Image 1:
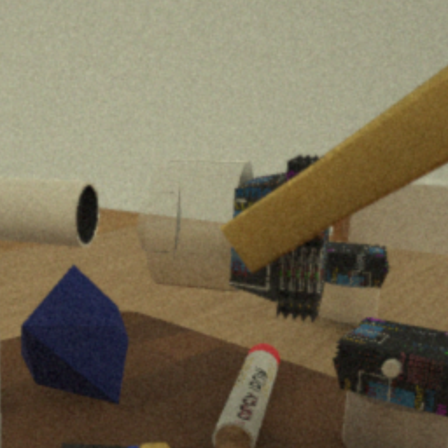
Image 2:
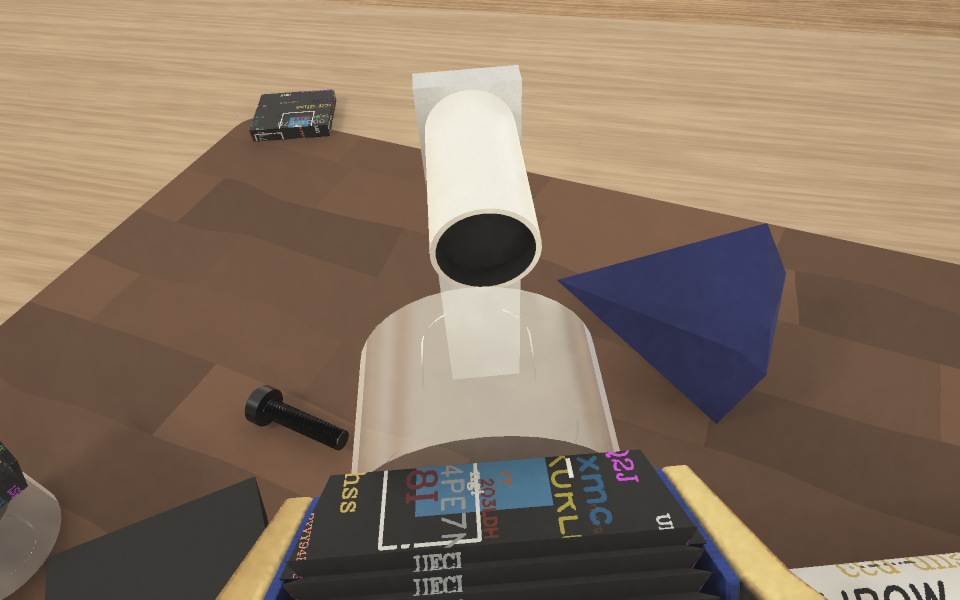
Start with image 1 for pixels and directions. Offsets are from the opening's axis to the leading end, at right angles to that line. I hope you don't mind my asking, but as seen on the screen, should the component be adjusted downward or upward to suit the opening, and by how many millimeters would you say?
Upward, 1 mm
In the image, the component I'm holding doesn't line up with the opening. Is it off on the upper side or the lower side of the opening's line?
lower
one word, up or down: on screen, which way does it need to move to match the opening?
up
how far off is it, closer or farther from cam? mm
closer, 4 mm
